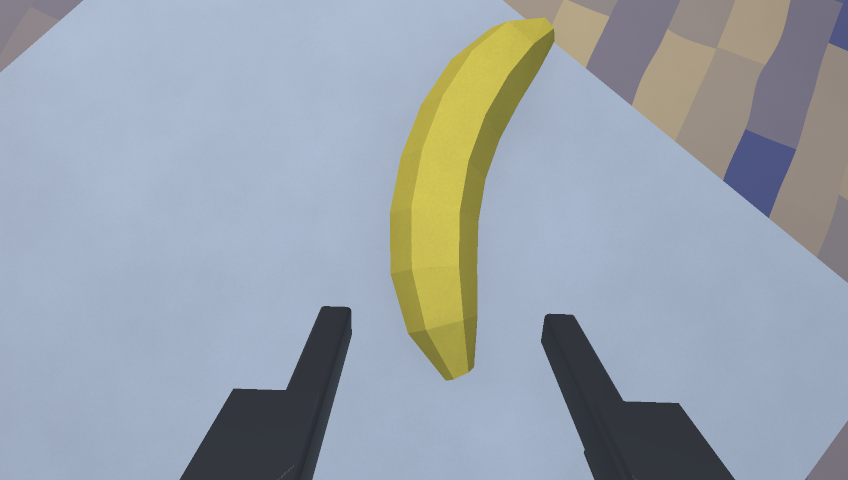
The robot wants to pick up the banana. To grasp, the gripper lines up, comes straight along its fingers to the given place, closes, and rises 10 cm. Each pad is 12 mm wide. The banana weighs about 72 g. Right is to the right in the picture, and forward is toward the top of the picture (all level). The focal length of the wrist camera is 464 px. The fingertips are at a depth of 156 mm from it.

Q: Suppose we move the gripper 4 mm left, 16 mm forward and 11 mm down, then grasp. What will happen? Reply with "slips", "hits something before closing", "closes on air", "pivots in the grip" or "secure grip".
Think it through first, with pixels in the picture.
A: Open fingertips: [347, 275] and [522, 281]
Their height above the table: 9 mm
Way in: clear.
The fingers overlap it by 20 mm from their tips.
Width at the pads: 30 mm
Once gripped, the pads press on it head-on.
Weight: about 72 g
Center of mass: [458, 172]
The pads can hold that.
Answer: secure grip

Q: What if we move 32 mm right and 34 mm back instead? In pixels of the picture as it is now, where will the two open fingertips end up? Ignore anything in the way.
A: [447, 427] and [643, 434]

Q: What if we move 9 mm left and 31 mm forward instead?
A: [329, 230] and [513, 236]
